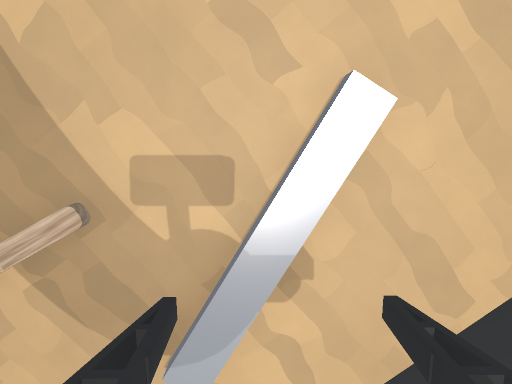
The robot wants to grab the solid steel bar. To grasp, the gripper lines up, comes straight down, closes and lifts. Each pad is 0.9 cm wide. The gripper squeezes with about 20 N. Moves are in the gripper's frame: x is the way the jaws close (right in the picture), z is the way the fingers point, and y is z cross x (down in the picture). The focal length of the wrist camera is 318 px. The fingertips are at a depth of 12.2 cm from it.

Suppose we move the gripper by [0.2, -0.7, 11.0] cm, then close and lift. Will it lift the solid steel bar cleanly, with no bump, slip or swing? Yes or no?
No

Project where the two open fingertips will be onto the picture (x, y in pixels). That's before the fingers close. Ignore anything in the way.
[215, 217] and [324, 216]
